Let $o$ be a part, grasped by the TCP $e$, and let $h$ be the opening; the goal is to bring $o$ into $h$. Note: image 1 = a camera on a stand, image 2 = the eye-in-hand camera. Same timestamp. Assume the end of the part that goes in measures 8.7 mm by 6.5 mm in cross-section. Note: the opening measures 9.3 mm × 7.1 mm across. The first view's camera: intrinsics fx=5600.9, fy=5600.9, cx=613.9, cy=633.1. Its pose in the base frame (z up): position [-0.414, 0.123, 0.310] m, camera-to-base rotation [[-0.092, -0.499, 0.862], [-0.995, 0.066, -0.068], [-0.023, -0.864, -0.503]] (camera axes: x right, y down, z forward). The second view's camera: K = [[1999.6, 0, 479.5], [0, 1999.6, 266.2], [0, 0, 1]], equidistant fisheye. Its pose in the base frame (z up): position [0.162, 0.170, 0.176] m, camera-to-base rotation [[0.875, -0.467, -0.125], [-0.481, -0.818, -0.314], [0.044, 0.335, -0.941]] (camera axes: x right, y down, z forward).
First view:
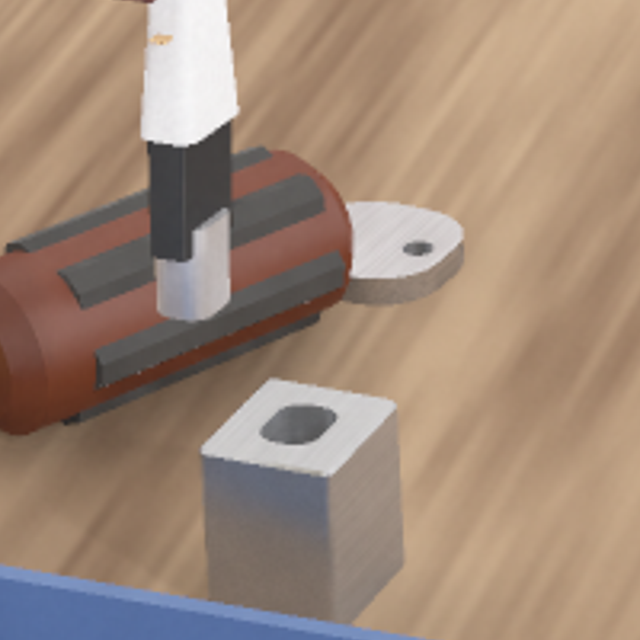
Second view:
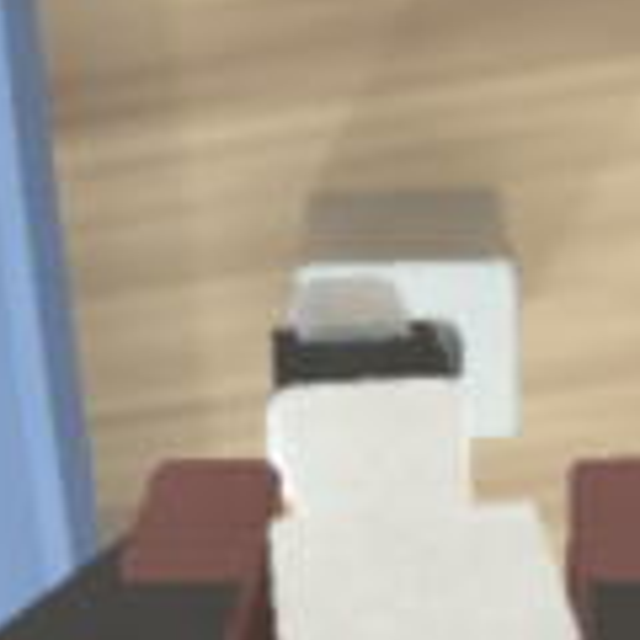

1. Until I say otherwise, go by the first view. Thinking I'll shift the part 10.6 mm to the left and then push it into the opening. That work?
No. That move goes the wrong way. Swing the part's rear end 2.4 degrees to the left and 4.3 degrees nearer to the camera, pivoting on its tip. Shift the part 10.6 mm to the right. Then push it straight in.
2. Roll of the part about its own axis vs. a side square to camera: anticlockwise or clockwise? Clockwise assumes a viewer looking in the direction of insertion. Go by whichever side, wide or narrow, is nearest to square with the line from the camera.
clockwise
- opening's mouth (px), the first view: [298, 424]
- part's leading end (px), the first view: [193, 306]
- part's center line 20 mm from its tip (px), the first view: [189, 133]
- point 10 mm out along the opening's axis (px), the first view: [293, 343]
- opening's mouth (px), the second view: [408, 355]
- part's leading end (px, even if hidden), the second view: [346, 314]
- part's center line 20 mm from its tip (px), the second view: [367, 422]
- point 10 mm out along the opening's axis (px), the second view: [409, 403]
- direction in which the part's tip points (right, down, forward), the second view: [-0.13, -0.33, 0.93]
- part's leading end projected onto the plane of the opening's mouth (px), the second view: [349, 249]
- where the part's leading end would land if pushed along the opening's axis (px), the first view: [201, 428]
